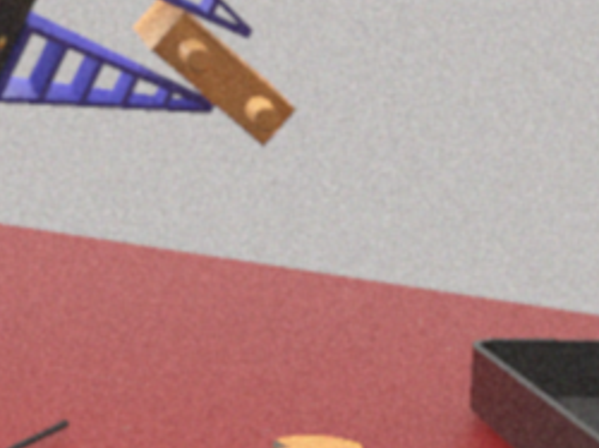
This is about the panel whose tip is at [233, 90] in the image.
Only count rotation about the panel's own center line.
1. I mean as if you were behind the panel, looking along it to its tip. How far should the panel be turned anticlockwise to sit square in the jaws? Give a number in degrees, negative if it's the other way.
-15.3
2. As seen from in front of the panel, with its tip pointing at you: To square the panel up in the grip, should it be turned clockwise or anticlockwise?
Anticlockwise
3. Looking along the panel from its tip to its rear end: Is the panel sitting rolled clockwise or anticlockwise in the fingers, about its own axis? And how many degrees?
15.3° clockwise
